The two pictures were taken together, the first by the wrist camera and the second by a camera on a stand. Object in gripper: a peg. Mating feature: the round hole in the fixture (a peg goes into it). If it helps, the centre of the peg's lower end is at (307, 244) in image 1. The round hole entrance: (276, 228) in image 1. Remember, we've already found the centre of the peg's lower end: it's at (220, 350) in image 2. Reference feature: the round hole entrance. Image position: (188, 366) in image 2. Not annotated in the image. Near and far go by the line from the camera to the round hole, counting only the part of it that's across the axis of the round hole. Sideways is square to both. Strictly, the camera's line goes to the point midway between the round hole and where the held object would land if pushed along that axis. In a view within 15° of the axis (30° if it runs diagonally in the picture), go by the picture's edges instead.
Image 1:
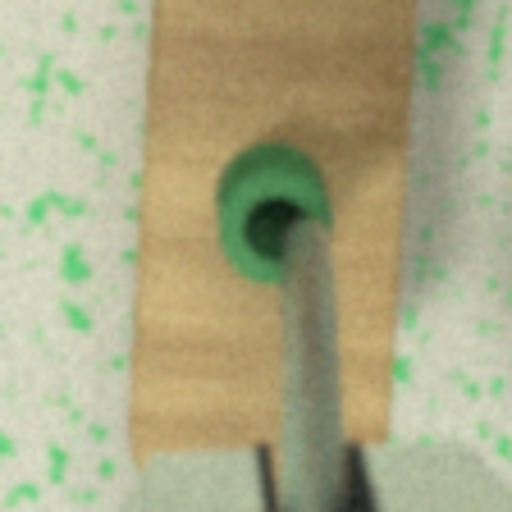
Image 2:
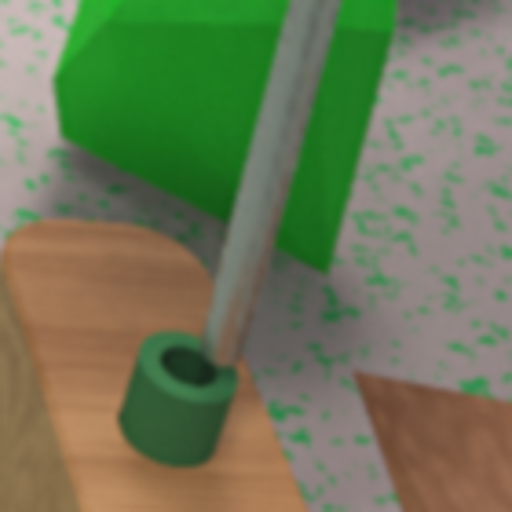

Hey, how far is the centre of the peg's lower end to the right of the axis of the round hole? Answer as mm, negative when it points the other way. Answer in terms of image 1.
3
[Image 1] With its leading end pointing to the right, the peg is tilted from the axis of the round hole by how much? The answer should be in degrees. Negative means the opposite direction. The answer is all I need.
3.6
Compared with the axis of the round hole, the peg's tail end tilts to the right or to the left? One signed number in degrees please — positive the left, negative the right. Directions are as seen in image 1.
3.6
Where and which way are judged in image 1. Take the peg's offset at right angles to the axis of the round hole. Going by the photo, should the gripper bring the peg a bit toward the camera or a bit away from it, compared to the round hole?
A bit toward the camera, 1 mm.
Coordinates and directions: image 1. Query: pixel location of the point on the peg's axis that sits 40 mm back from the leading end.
(312, 443)
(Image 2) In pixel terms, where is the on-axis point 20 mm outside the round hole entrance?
(236, 220)
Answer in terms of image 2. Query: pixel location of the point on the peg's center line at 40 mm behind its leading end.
(302, 50)
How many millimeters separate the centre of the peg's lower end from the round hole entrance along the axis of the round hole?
3 mm
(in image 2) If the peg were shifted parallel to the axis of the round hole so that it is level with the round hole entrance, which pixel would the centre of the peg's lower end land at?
(213, 369)
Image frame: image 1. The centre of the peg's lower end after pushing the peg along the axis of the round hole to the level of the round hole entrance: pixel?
(305, 233)
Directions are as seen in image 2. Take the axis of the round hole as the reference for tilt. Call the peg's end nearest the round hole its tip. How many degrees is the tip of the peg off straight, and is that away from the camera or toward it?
2.7°, away from the camera
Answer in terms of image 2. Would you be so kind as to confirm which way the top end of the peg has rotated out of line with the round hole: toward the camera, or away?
Toward
